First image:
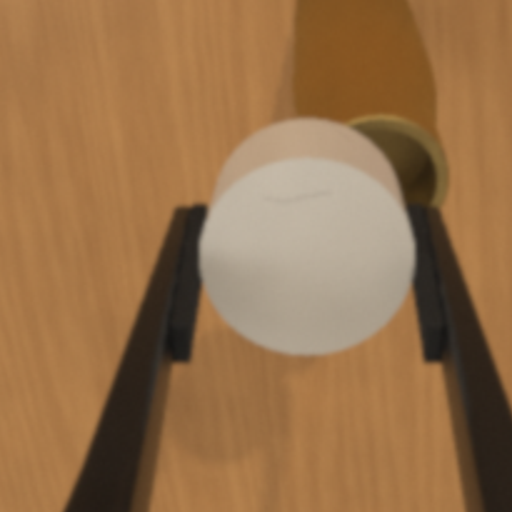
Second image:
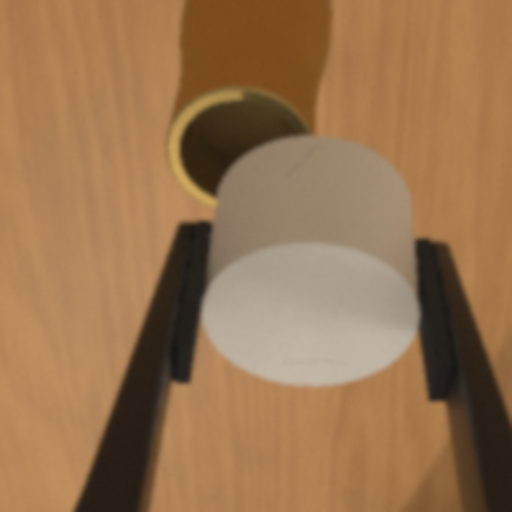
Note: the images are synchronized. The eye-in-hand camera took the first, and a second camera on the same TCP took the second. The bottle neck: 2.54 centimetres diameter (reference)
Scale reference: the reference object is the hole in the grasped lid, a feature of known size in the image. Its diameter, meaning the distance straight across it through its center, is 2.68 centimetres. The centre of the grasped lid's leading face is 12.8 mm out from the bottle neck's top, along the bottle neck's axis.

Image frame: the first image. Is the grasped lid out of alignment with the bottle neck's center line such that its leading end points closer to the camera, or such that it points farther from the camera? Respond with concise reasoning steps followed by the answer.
If it were straight, the grasped lid would be seen about 26° from end-on
It's seen about 19° from end-on
Its tail end leans 26 - 19 = 7° closer to the camera, so its leading end points farther from the camera
=> farther
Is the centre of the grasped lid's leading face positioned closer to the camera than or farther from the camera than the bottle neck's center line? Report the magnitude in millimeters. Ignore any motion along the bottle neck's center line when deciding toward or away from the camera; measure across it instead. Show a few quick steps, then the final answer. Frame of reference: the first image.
The first image: leading end at (307, 208), bottle neck at (378, 183)
The second image: leading end at (313, 210), bottle neck at (240, 153)
Let g be the gap along the axis, d the offset away from the first image's camera, and s the offset to the right in the first image
s ≈ -12.4 mm
In the first image it looks 2.4 mm out along the axis: 0.42 g + 0.91 d + 0.07 s = 2.4
In the second image it looks 7.5 mm out along the axis: 0.54 g - 0.84 d + 0.1 s = 7.5
Solving: g = 12.7 mm, d = -2.3 mm
=> closer, 2.3 mm
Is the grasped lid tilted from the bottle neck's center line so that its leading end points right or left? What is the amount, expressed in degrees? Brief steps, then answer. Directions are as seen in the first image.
Leading end at (307, 208)
20 mm back along its center line: (307, 251)
If it were straight, that would be at (307, 266)
The difference has a component of 1.3 px right
At about 6.86 px/mm, that's 1.3 / 6.86 = 0.2 mm
Its tail end leans asin(0.2 / 20) = 1° that way, so its leading end points left
=> left, 1 deg
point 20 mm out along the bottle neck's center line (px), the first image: (386, 234)
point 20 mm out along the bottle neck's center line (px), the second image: (231, 223)
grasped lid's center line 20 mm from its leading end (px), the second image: (310, 301)
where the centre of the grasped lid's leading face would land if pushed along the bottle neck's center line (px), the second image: (314, 166)
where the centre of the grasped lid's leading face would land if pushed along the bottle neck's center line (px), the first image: (307, 176)
